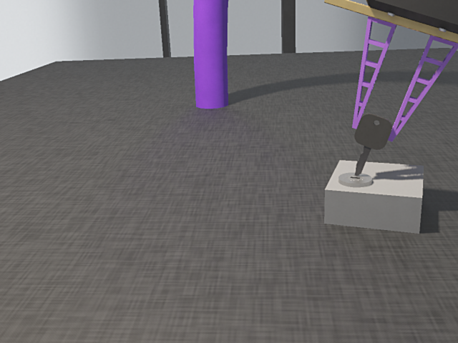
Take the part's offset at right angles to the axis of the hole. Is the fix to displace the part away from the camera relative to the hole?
No

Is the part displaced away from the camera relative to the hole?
Yes

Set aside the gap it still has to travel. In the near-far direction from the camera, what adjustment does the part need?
Move it nearer the camera.

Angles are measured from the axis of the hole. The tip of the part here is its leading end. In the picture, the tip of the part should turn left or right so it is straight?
right

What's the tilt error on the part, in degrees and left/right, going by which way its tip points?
18° left

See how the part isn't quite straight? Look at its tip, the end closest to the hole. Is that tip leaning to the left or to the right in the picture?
Left
